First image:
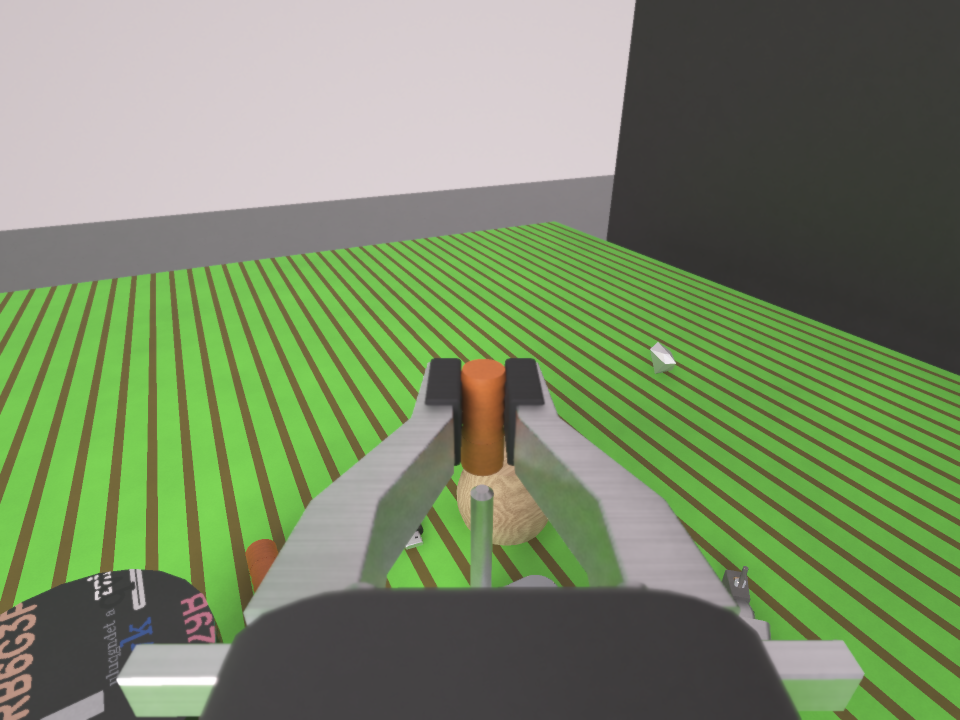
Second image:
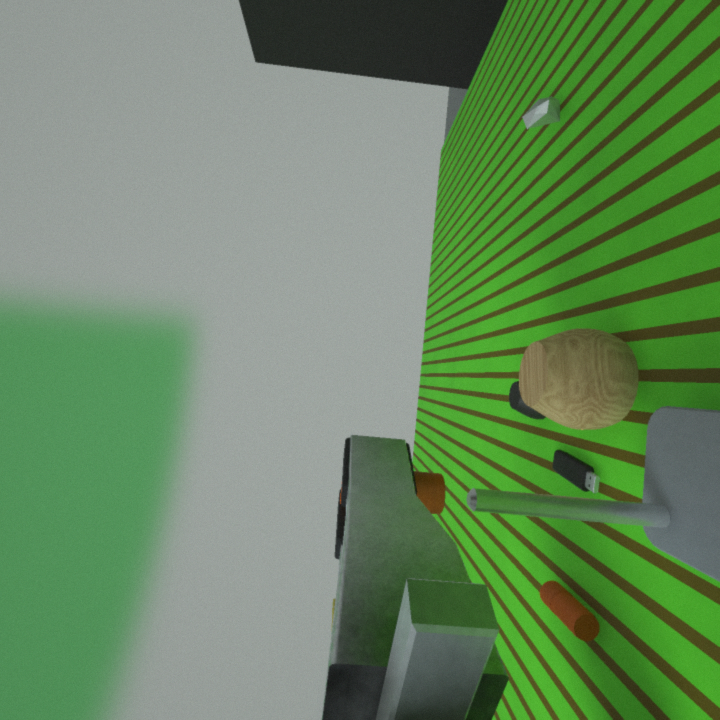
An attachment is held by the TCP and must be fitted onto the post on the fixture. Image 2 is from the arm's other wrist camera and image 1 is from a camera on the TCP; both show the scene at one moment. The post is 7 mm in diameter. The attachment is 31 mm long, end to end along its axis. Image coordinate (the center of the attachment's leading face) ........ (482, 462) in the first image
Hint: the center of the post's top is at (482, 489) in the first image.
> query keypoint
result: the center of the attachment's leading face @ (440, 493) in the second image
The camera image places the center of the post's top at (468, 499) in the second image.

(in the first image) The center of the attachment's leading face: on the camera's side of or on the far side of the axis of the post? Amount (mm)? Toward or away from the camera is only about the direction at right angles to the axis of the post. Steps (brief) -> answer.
The first image: leading end at (482, 462), post at (482, 489)
The second image: leading end at (440, 493), post at (468, 499)
Let g be the gap along the axis, d the offset away from the first image's camera, and s the offset to the right in the first image
s ≈ 0.0 mm
In the first image it looks 7.4 mm out along the axis: 0.75 g + 0.66 d = 7.4
In the second image it looks -0.9 mm across the axis (down is positive): -0.68 d - 0.73 s = -0.9
Solving: g = 8.7 mm, d = 1.3 mm
So: 1.3 mm to the far side
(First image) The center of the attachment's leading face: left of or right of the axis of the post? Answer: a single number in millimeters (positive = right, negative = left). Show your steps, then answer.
Leading end at (482, 462), post at (482, 489)
Gap along the axis ≈ 8.6 mm
Pushed straight on, it lands at (482, 485)
Its miss has a component of 0.1 px left
Scale that way ≈ 3.35 px/mm
Offset = 0.1 / 3.35 = 0.0 mm
So: 0.0
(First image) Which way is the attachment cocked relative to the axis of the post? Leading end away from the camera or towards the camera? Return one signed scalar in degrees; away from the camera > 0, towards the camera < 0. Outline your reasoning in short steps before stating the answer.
If it were straight, the attachment would be seen about 51° from end-on
It's seen about 51° from end-on
Its back end leans 51 - 51 = 0°
So: 0
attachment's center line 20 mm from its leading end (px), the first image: (483, 405)
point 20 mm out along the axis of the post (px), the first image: (482, 433)
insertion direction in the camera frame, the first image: [-0.01, 0.88, 0.48]
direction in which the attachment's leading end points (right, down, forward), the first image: [-0.01, 0.88, 0.48]
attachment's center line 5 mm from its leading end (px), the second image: (425, 492)
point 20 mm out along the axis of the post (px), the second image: (405, 493)
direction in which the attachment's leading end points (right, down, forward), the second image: [0.99, 0.10, 0.04]
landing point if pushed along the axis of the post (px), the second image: (467, 496)
